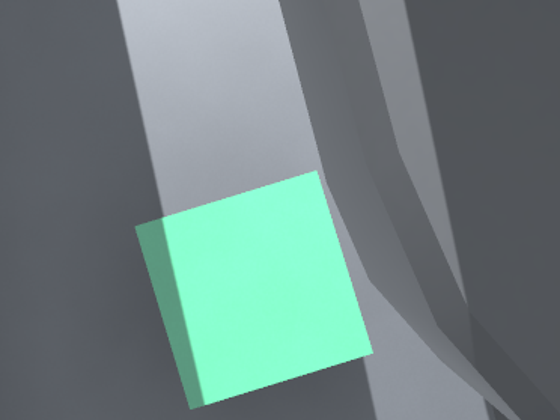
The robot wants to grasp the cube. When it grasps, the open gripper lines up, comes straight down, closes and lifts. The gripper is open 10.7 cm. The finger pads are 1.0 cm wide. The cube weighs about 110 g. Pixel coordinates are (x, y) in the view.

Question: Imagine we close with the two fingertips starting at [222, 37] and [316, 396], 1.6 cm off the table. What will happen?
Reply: It's held firmly, and lifts cleanly.
